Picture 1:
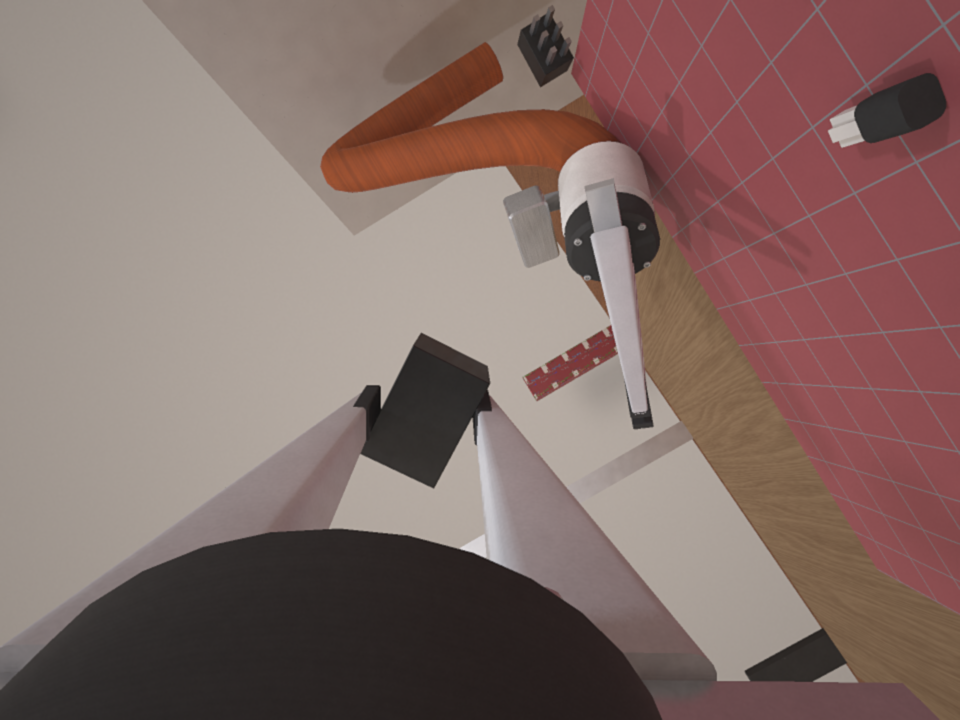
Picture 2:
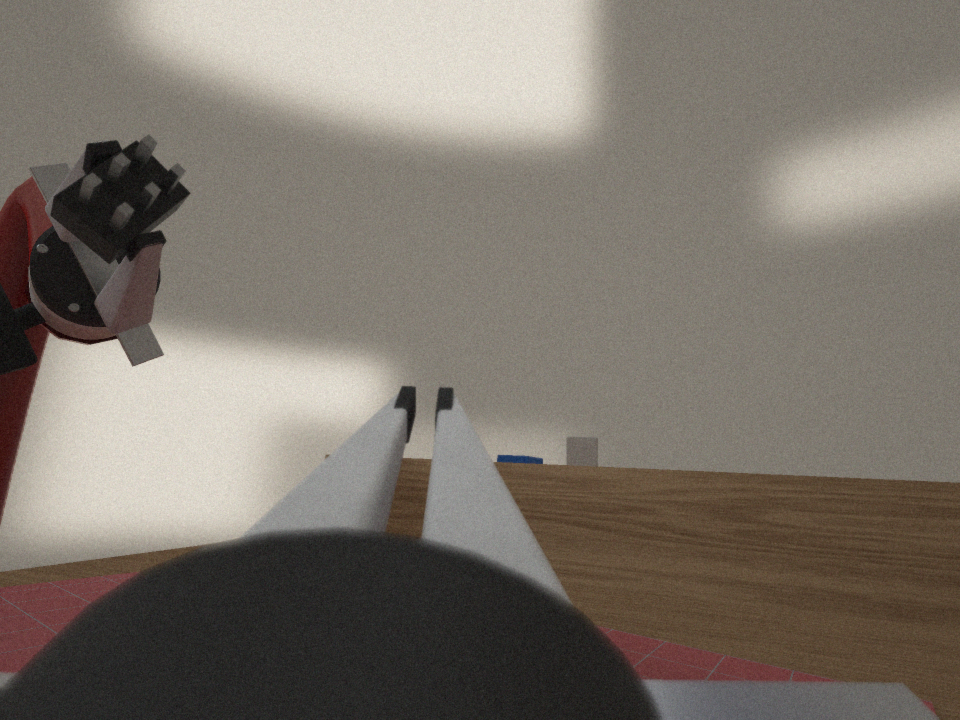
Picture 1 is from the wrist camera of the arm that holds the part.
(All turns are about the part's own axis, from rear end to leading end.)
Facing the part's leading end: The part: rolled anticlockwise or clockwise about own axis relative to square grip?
anticlockwise
